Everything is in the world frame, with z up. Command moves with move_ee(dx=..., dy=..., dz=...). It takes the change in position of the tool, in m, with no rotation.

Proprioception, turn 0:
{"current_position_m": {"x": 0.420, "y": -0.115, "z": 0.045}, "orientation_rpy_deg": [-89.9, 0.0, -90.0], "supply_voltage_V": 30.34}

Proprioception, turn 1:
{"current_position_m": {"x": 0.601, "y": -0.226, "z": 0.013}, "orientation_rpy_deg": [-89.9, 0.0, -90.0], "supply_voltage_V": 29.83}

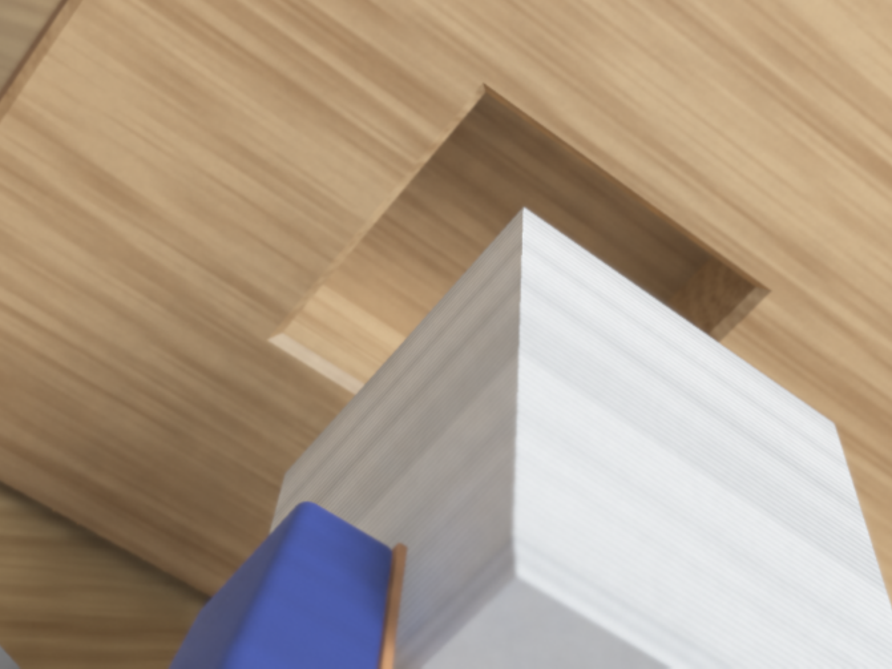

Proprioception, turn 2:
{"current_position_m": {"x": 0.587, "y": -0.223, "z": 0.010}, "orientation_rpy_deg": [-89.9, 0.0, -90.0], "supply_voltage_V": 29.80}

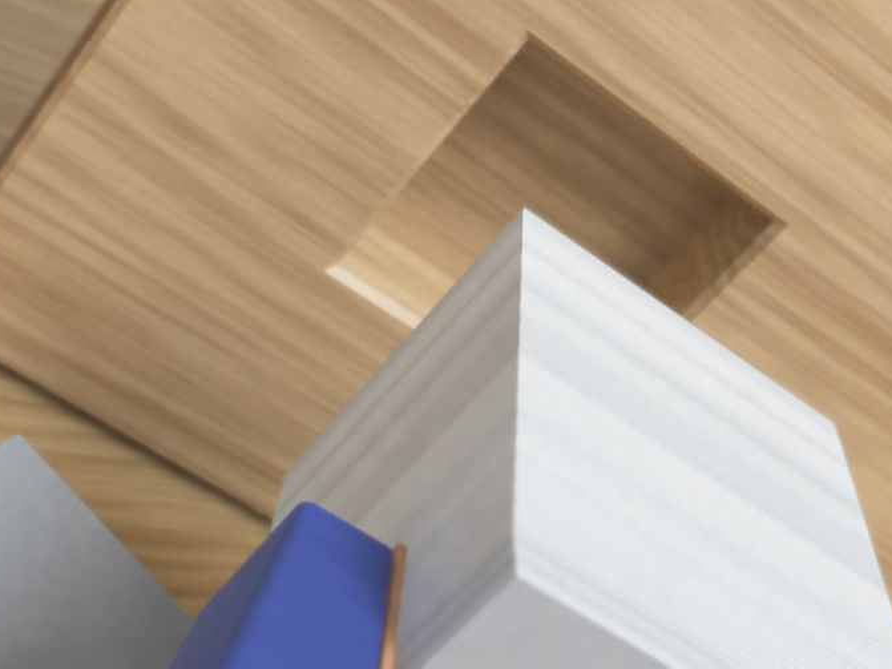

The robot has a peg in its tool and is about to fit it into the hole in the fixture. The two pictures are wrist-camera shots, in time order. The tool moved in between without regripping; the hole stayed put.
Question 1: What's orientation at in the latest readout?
[-89.9, 0.0, -90.0]
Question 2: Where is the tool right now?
{"x": 0.587, "y": -0.223, "z": 0.010}
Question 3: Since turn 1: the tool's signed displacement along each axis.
{"x": -0.014, "y": 0.003, "z": -0.003}
